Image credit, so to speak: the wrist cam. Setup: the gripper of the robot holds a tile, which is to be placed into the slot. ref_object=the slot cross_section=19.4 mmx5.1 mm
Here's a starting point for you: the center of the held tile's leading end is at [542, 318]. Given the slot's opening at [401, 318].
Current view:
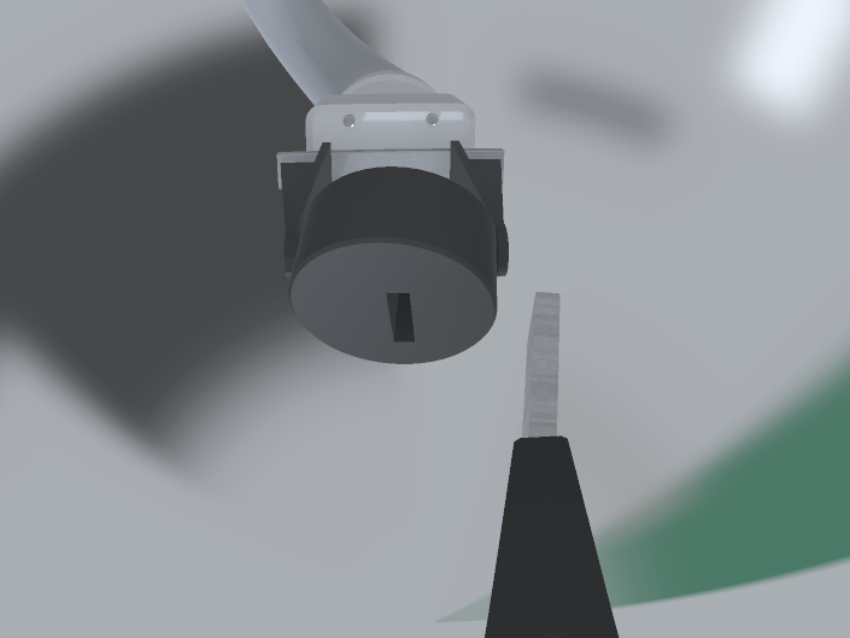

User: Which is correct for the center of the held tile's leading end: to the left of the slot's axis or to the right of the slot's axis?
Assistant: right
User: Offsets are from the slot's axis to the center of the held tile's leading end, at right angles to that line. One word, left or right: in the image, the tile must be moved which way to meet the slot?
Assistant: left
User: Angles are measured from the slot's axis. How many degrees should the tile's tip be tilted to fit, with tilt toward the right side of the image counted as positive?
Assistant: -5°
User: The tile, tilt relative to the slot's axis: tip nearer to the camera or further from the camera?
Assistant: nearer
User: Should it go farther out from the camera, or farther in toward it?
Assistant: Farther out from the camera, 10 mm.
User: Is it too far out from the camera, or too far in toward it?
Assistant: Too far in toward the camera, 10 mm.
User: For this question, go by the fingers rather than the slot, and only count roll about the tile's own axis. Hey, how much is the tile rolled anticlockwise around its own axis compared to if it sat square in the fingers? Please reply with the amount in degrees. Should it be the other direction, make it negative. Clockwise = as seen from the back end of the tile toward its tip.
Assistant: -7
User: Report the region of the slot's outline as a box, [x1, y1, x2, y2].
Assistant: [386, 292, 414, 342]
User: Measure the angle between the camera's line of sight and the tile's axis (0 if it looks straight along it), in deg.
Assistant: 57°
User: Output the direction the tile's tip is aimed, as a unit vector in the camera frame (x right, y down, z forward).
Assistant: [0.06, -0.78, 0.62]
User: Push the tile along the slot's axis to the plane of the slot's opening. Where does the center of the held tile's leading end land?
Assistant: [541, 294]
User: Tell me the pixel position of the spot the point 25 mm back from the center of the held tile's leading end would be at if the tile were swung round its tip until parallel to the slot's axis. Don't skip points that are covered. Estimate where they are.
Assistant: [550, 425]
